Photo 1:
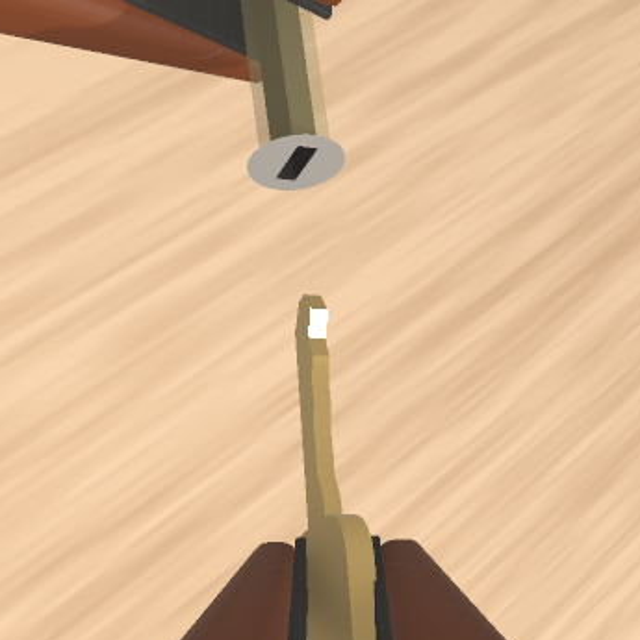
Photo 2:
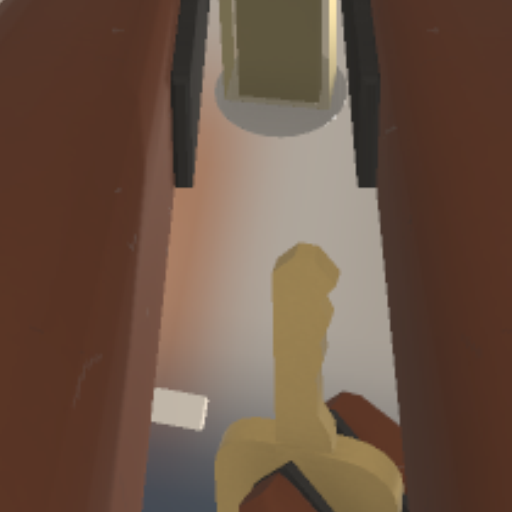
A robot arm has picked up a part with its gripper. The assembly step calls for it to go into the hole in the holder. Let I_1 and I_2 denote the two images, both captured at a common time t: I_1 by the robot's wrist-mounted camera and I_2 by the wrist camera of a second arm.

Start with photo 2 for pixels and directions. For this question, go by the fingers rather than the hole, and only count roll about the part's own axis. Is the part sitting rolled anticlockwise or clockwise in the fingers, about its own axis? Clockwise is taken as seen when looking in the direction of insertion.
Clockwise

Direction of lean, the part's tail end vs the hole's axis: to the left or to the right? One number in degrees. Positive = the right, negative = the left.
0

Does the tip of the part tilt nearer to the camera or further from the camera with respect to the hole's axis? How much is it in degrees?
Further, 4°

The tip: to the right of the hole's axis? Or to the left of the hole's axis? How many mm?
Right, 2.3 mm

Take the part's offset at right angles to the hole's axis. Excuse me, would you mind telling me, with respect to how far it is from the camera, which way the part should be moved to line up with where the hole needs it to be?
Farther from the camera

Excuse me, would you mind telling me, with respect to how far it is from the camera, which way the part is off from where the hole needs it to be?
Too near the camera
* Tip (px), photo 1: [309, 298]
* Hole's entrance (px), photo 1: [296, 163]
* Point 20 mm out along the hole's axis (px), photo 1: [315, 304]
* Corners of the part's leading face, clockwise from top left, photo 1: [303, 294], [320, 295], [315, 303], [299, 301]
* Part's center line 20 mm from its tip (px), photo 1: [320, 450]
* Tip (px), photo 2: [306, 251]
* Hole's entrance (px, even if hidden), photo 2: [281, 89]
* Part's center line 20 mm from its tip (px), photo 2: [307, 383]
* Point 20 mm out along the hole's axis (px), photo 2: [284, 229]
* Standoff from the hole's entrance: 20.5 mm
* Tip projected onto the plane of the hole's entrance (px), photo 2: [304, 106]
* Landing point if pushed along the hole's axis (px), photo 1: [289, 150]

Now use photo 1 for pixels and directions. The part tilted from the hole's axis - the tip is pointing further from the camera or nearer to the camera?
Further

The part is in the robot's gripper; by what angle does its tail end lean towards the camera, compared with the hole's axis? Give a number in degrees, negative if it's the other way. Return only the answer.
2
